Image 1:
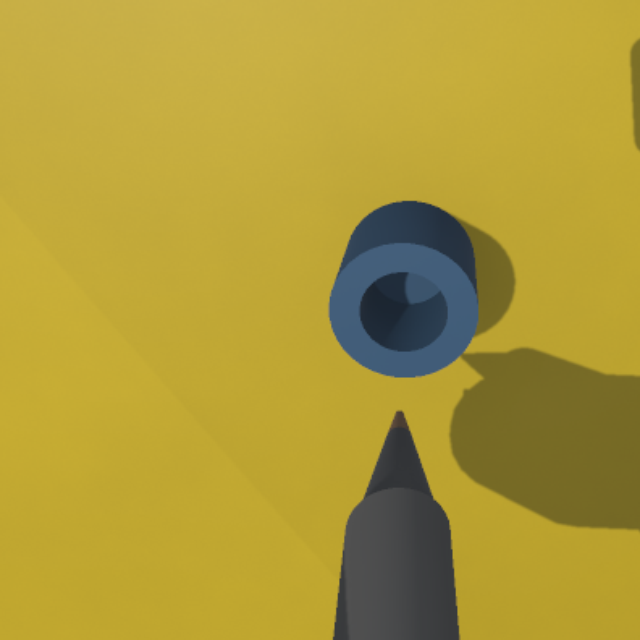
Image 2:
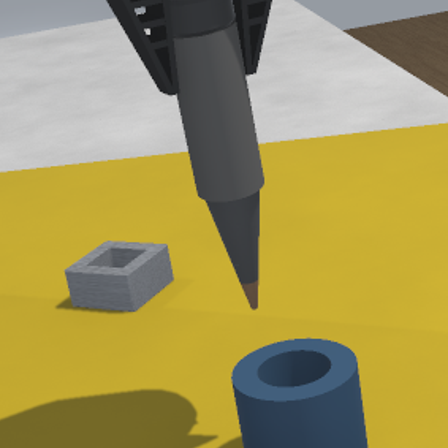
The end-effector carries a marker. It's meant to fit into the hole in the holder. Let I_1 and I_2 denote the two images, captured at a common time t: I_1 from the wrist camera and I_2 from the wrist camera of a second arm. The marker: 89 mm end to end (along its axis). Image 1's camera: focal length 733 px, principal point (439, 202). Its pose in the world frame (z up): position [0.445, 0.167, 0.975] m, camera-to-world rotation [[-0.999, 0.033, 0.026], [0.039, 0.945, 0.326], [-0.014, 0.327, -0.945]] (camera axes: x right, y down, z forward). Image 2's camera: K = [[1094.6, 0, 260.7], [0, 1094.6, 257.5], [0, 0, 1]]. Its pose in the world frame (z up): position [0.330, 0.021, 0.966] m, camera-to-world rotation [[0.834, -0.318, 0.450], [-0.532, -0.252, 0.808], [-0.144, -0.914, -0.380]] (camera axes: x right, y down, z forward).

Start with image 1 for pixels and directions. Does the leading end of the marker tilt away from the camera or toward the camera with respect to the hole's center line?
Away
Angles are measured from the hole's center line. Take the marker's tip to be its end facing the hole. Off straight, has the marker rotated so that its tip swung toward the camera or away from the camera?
Away from the camera
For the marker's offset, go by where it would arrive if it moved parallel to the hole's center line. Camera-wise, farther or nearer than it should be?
Farther
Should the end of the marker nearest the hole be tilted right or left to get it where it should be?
right
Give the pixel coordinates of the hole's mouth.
(403, 312)
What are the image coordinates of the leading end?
(399, 414)
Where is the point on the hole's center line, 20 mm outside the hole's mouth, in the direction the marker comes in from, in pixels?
(397, 359)
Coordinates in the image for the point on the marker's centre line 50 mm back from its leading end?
(397, 593)
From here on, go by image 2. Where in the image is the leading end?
(254, 308)
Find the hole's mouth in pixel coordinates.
(294, 368)
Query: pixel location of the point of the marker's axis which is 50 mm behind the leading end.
(221, 140)
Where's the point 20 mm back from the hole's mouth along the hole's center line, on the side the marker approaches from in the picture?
(283, 300)
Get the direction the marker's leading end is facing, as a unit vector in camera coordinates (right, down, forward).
[0.16, 0.88, 0.45]
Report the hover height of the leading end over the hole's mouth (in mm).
11 mm
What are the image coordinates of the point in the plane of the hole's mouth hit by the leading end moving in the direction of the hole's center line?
(260, 344)
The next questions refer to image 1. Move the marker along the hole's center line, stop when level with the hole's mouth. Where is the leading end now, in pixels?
(402, 385)
